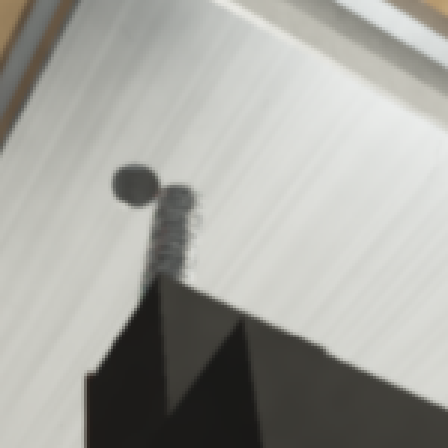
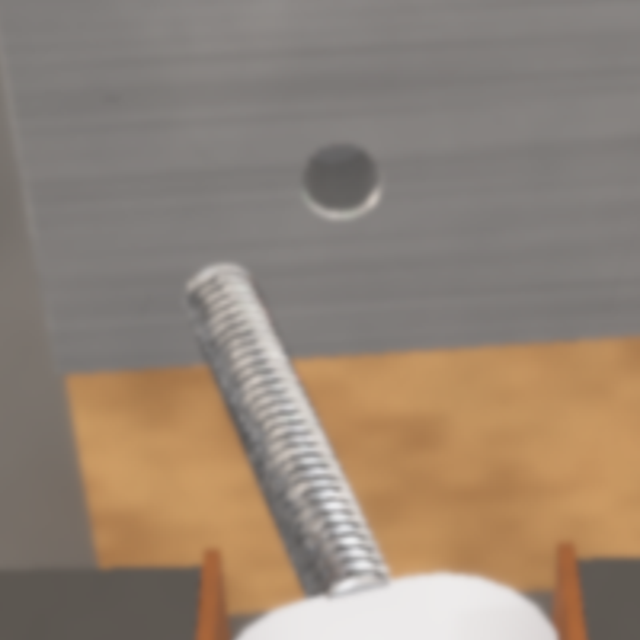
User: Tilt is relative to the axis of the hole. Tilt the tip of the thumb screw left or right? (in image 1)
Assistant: Left
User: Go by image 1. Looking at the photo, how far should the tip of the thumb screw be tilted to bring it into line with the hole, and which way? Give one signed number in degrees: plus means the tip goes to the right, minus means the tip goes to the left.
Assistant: -6.7°
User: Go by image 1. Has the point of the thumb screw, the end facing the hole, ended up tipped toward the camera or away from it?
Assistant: Toward the camera
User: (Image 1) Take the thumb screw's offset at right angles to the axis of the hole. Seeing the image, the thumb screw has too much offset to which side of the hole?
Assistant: The right
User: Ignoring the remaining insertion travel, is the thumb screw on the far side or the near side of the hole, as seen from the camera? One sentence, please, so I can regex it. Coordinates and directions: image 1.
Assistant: It is on the near side.
